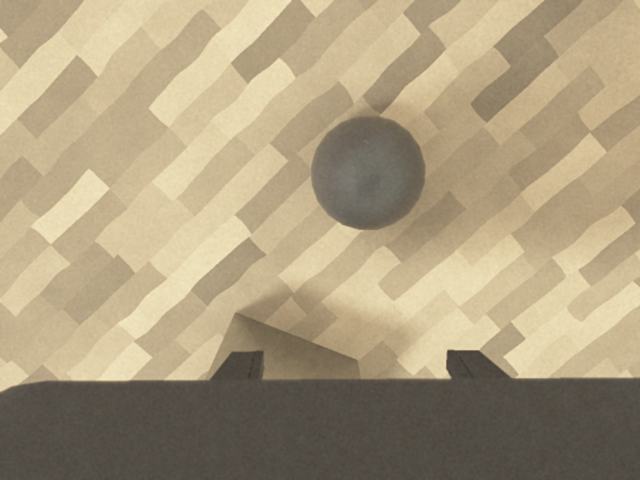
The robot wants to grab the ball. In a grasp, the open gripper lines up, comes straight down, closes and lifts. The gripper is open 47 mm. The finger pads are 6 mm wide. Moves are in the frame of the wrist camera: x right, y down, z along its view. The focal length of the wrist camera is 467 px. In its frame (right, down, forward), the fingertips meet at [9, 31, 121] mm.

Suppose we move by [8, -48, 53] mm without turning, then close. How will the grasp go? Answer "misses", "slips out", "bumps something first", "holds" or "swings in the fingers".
holds

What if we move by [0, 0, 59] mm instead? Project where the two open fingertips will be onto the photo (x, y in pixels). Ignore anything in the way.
[282, 320] and [404, 319]
